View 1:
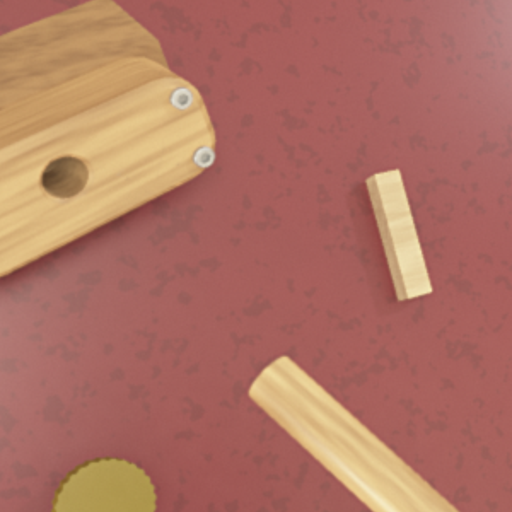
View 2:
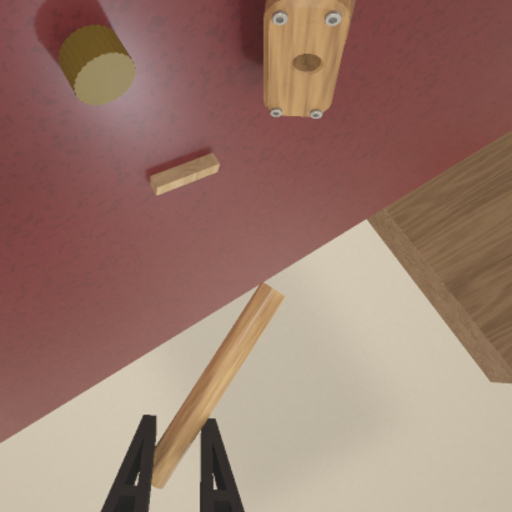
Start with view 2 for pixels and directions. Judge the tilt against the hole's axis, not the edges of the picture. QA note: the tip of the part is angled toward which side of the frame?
Right
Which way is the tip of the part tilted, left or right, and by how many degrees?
Right, 26.9 degrees
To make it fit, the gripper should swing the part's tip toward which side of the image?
Left
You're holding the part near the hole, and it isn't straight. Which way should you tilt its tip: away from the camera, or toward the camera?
away
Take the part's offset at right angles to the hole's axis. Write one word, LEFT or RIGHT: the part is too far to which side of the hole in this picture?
LEFT
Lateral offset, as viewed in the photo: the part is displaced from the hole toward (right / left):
Left
